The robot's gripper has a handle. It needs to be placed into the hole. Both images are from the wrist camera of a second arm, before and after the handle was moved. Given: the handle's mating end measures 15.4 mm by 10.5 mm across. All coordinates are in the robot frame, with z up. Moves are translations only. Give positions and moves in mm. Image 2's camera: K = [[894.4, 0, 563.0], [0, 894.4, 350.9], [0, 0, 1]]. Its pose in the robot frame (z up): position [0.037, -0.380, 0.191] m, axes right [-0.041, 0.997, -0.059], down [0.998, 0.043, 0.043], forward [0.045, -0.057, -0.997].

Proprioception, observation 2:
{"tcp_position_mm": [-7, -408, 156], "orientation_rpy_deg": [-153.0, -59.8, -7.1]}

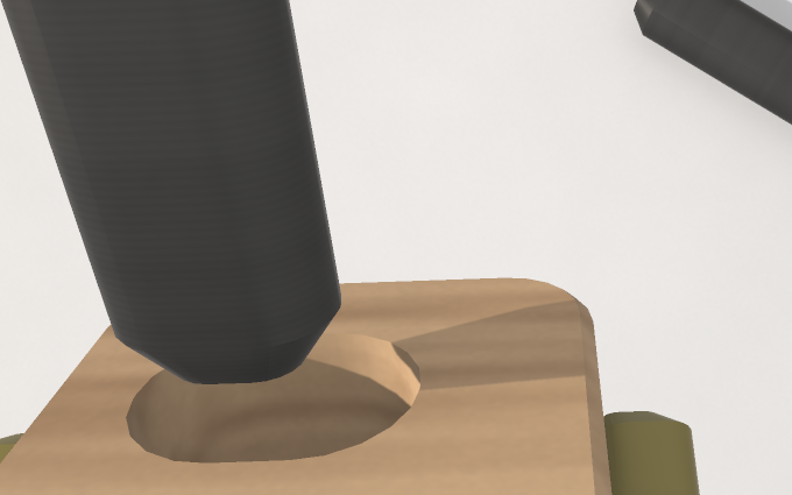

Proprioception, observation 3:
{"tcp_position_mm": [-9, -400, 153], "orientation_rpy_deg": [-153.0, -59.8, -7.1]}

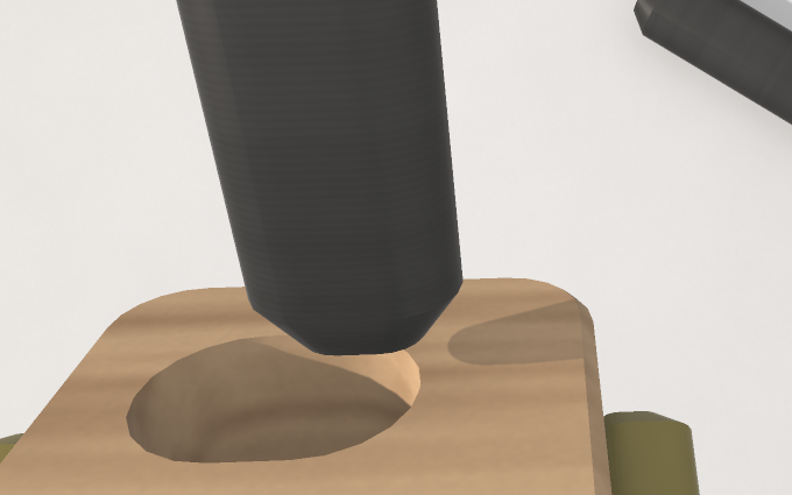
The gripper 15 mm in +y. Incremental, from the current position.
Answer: [0, 15, 0]
